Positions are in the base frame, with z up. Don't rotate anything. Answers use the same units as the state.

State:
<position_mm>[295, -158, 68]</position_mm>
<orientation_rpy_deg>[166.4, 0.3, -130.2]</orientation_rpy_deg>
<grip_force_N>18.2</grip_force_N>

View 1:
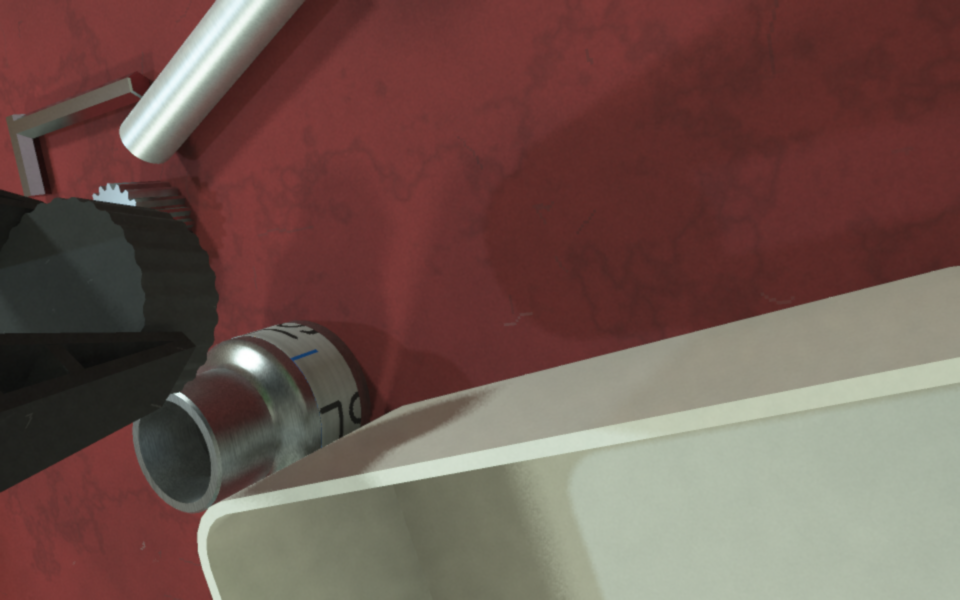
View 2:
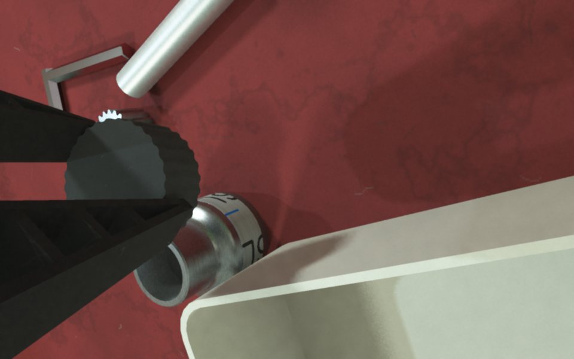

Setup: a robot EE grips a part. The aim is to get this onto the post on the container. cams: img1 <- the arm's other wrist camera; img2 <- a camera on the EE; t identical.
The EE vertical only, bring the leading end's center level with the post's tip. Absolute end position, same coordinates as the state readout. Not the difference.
[295, -158, 53]
